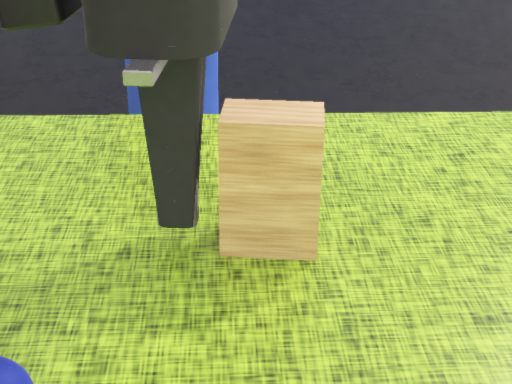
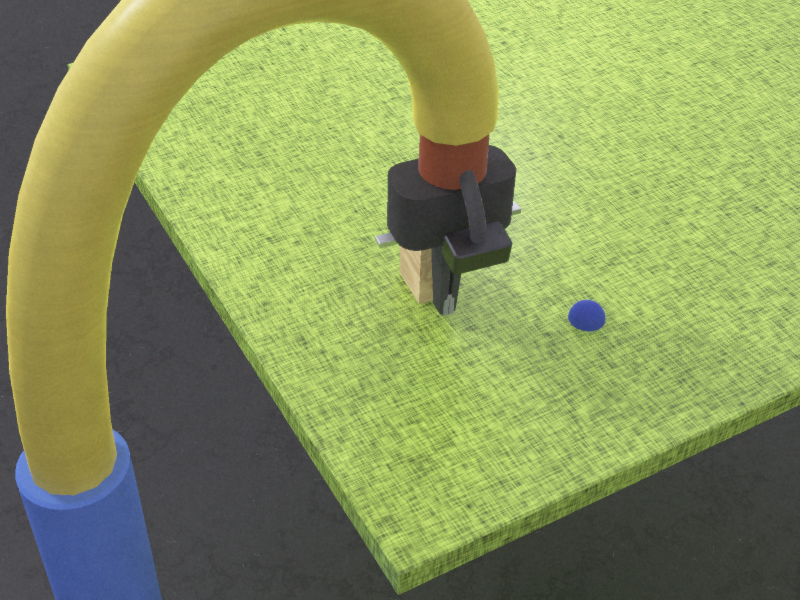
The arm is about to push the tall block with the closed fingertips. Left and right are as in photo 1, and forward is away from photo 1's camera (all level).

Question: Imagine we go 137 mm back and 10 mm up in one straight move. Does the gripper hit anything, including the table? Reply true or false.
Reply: false
